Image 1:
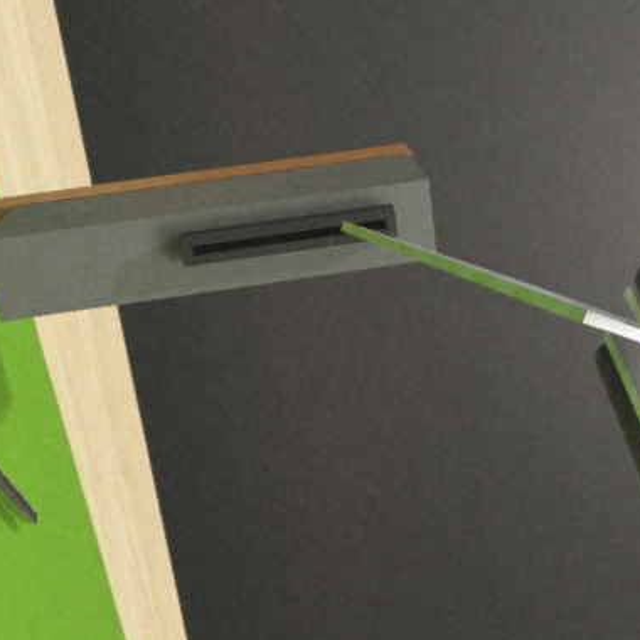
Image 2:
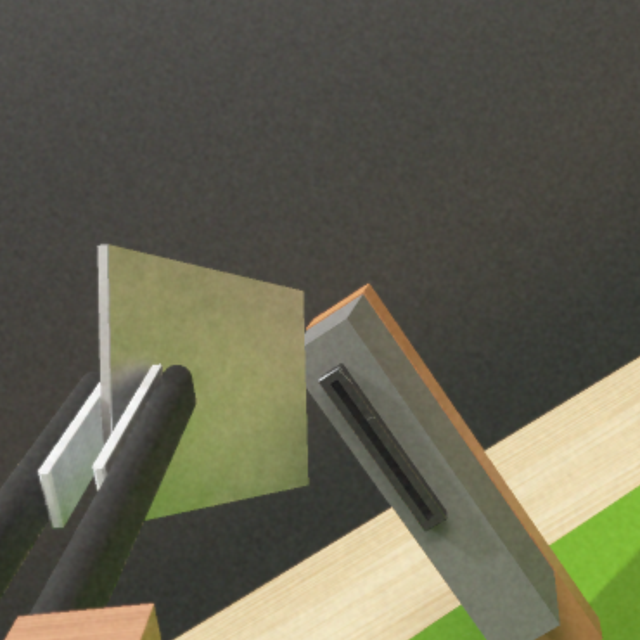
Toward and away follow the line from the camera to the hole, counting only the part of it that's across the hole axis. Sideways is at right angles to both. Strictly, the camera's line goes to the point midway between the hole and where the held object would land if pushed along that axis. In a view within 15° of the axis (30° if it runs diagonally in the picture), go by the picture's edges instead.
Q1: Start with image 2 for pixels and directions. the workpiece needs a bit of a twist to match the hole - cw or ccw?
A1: ccw

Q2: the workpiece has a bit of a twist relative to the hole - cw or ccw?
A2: cw

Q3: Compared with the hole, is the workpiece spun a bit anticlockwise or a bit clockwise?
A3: clockwise

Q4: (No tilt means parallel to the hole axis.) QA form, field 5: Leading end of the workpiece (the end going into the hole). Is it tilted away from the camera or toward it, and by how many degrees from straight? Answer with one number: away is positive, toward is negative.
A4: 9°

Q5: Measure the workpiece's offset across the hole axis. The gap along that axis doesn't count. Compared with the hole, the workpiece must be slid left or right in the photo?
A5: Right

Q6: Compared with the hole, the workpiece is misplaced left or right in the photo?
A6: Left

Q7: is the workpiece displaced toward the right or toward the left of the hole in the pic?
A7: toward the left

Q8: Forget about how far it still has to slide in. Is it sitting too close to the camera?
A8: Yes

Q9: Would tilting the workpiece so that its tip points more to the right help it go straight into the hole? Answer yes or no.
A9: no

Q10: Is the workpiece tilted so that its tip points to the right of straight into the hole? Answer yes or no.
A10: yes

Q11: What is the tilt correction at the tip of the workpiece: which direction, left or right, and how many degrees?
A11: Left, 18°
